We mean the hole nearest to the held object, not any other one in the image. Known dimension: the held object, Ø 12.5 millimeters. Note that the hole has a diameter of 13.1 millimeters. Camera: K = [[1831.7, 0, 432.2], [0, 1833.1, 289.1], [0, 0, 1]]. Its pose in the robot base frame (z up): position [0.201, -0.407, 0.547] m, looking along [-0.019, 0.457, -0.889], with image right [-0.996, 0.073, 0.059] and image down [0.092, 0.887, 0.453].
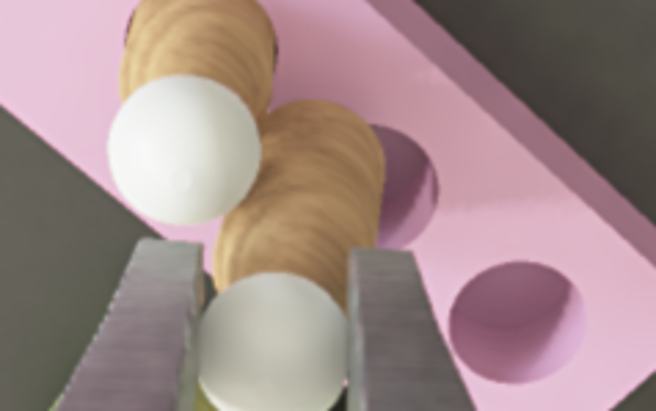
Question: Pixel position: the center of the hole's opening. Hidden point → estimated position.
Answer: x=366, y=192
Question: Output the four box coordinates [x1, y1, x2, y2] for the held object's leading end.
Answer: [249, 102, 379, 222]
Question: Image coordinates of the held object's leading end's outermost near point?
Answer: x=311, y=102
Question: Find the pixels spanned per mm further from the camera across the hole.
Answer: 10.2
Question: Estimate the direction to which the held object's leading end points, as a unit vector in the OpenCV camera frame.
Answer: [0.03, -0.45, 0.89]
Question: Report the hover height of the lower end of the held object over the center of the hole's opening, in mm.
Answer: 1.7 mm
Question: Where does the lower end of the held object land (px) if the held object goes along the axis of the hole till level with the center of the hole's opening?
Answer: x=314, y=156
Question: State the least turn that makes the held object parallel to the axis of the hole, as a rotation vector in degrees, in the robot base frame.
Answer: [-1, -5, 0]
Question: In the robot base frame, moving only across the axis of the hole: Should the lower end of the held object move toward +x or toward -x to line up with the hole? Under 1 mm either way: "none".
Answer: -x
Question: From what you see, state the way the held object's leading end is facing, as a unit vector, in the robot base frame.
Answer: [-0.08, 0.01, -1.00]
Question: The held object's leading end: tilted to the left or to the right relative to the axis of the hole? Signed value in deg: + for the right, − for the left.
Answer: 5
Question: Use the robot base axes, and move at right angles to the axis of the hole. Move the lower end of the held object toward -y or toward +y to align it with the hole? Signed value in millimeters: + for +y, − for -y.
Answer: 3.9
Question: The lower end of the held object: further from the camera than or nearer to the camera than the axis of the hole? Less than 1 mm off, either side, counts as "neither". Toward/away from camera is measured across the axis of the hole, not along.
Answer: nearer
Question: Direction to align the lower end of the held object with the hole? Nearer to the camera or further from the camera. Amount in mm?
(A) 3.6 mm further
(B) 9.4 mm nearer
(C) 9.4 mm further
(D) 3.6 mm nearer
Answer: A
